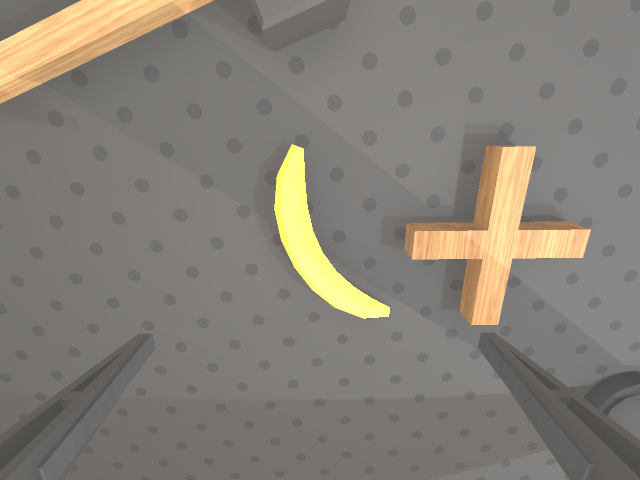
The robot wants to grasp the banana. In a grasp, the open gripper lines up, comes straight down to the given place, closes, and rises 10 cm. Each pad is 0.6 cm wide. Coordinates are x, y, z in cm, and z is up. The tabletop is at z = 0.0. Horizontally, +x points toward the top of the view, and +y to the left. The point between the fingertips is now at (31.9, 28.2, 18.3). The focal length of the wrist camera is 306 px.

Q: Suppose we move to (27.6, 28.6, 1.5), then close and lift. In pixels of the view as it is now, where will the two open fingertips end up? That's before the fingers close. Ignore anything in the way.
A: (255, 260) and (371, 260)

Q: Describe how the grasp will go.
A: It slips out of the fingers as they lift.

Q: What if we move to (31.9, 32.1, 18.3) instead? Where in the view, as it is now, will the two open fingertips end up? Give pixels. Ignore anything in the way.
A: (30, 341) and (357, 340)

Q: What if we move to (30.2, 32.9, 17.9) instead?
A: (33, 374) and (330, 373)
